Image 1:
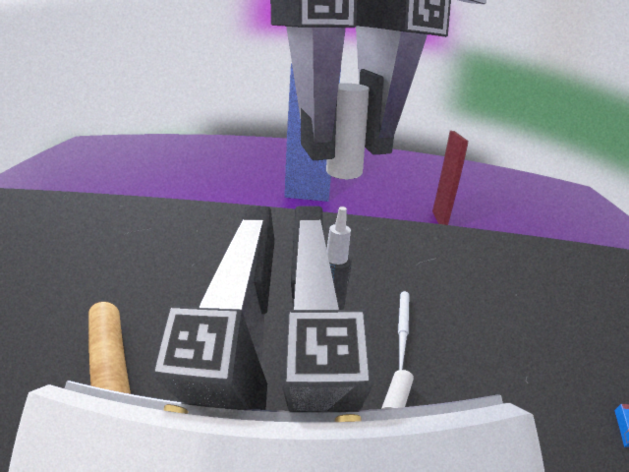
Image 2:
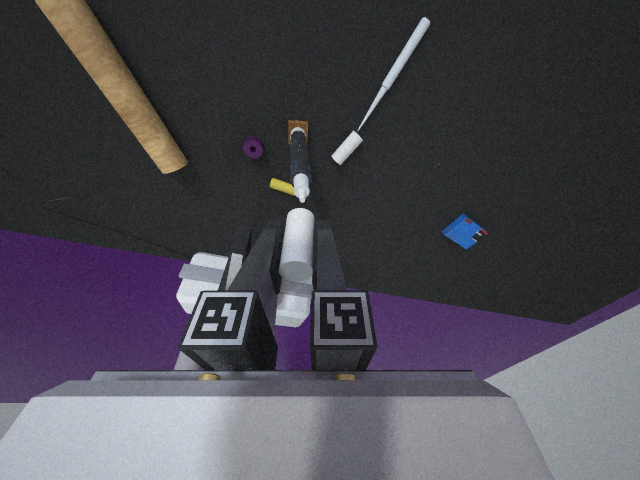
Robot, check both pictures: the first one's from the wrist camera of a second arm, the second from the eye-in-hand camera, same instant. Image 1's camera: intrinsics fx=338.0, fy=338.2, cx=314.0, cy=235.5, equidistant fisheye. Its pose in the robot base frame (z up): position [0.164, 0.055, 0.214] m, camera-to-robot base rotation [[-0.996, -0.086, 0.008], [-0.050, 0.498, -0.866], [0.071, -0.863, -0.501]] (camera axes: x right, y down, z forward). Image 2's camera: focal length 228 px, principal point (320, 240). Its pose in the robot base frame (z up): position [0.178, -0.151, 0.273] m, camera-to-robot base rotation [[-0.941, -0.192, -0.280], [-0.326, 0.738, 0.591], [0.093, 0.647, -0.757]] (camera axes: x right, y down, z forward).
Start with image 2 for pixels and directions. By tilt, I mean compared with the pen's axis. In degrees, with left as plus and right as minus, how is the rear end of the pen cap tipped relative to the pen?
+5.3°

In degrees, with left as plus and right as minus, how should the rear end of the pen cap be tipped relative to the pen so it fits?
-5.3°

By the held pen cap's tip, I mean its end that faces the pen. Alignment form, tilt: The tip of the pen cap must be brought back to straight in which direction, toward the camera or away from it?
The tip must be brought back 5.4° away from the camera.
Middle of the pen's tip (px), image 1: (342, 208)
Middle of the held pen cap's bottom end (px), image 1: (344, 171)
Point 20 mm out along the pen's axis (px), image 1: (347, 166)
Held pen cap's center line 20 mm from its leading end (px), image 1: (346, 126)
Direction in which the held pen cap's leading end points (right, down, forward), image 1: [-0.01, 0.80, 0.60]
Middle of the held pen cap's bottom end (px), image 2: (300, 218)
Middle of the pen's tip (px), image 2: (302, 200)
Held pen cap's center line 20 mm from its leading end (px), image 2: (298, 245)
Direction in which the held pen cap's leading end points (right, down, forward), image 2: [0.00, -0.72, 0.70]
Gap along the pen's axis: 18.0 mm
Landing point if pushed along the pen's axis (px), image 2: (299, 201)
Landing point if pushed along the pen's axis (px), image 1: (340, 209)
